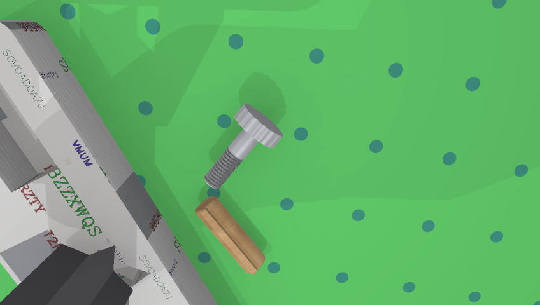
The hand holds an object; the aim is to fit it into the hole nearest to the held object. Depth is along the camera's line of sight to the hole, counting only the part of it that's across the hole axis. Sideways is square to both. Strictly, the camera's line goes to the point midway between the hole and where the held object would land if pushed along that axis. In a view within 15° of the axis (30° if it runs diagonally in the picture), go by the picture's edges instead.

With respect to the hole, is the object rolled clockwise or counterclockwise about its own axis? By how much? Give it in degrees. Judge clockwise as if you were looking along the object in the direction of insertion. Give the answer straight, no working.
28 deg clockwise
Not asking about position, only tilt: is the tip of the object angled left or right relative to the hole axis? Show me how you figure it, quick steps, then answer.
Tip at (90, 276)
10 mm back along its center line: (79, 291)
If it were straight, that would be at (79, 292)
The difference has a component of 1.1 px left
At about 2.88 px/mm, that's 1.1 / 2.88 = 0.4 mm
Its rear end leans asin(0.4 / 10) = 2° that way, so its tip points right
Answer: right
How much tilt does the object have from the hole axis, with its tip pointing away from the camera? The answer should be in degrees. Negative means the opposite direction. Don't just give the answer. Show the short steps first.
Tip at (90, 276)
10 mm back along its center line: (79, 291)
If it were straight, that would be at (79, 292)
The difference has a component of 0.9 px closer to the camera
At about 2.38 px/mm, that's 0.9 / 2.38 = 0.4 mm
Its rear end leans asin(0.4 / 10) = 2° that way, so its tip points farther from the camera
Answer: 2
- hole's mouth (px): (104, 279)
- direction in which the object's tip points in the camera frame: [-0.01, -0.24, 0.97]
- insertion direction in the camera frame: [-0.01, -0.30, 0.96]
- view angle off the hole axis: 38 deg
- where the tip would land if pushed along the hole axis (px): (93, 273)
